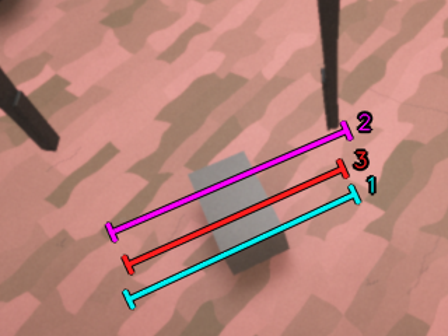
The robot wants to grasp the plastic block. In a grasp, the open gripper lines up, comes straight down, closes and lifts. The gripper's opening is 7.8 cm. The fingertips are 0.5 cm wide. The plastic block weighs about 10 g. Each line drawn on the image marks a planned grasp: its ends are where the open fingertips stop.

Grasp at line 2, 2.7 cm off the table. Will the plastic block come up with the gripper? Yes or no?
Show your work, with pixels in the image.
Open fingertips: [111, 232] and [346, 130]
Way in: clear.
Between the pads: nothing. They close 1.1 cm short of it.
Answer: No
